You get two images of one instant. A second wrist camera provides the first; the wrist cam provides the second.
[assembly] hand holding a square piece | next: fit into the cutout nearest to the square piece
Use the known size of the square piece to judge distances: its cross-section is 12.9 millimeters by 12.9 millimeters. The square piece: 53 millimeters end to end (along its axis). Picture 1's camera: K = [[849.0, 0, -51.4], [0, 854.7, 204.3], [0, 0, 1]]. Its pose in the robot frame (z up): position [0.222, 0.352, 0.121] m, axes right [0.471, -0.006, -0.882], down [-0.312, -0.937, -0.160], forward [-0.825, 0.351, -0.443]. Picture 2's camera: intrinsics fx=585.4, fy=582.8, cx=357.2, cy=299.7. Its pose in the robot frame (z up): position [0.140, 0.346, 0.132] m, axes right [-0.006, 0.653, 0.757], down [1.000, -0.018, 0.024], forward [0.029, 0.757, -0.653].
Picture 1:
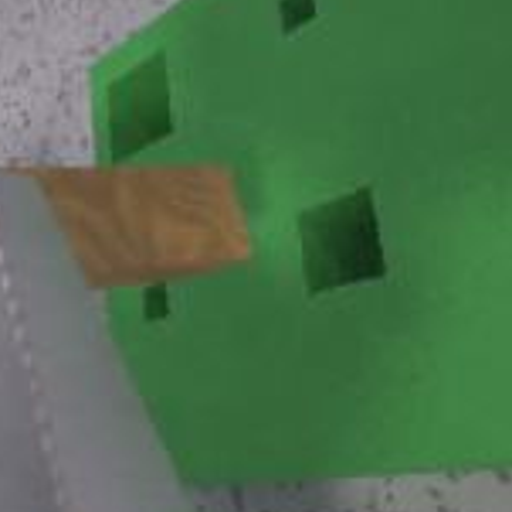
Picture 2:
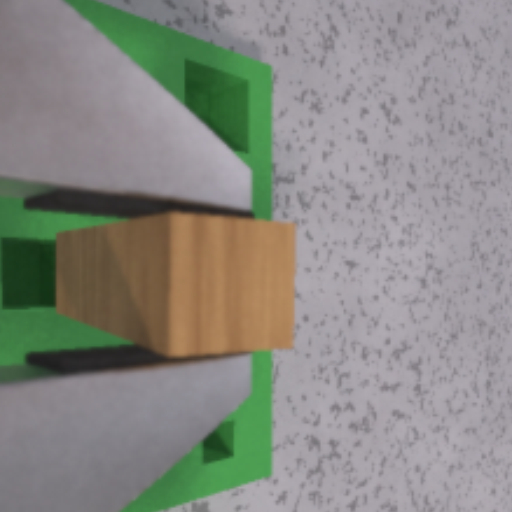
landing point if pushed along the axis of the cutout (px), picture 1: (339, 251)
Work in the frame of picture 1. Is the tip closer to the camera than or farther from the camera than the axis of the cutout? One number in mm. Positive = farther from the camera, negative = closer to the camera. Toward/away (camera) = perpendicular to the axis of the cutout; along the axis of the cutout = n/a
-0.7
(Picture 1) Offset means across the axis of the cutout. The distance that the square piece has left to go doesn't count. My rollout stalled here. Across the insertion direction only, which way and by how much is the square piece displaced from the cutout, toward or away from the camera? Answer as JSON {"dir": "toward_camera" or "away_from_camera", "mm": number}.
{"dir": "toward_camera", "mm": 0.7}
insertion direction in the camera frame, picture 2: [-0.76, -0.02, 0.65]
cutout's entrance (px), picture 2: (41, 273)
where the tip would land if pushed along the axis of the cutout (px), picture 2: (32, 274)
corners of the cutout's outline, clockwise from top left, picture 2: (1, 236), (76, 241), (76, 307), (2, 309)
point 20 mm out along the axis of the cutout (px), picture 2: (86, 273)
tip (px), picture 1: (206, 224)
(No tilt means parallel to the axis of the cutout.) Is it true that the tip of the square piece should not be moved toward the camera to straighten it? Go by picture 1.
No
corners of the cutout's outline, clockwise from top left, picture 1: (295, 213), (368, 186), (385, 274), (308, 295)
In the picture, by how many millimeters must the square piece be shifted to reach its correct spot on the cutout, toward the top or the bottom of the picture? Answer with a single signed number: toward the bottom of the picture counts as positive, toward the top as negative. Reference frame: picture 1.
-1.3 mm
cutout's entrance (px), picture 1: (337, 242)
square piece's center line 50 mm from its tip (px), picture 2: (225, 284)
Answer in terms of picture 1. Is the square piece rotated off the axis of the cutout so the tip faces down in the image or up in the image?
up
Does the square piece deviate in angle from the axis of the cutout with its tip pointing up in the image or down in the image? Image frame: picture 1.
up
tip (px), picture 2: (99, 273)
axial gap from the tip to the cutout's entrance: 28.0 mm
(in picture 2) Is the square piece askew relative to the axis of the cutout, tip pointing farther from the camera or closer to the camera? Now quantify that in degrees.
farther, 12 degrees
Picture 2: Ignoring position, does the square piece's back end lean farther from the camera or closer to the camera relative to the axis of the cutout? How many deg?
closer, 12 degrees
